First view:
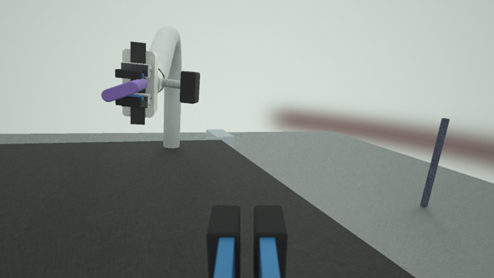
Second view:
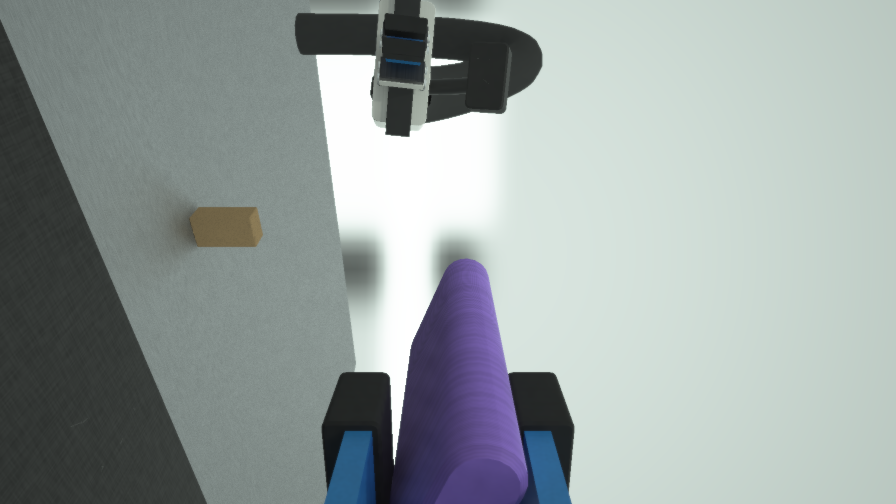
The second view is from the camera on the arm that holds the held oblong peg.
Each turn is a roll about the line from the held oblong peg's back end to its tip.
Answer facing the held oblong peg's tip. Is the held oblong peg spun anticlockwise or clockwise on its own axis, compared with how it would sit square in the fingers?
anticlockwise
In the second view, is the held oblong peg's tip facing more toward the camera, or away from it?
away
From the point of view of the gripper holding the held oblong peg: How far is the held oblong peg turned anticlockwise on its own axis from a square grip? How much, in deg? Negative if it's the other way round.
-24
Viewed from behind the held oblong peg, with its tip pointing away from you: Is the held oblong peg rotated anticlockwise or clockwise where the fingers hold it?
clockwise
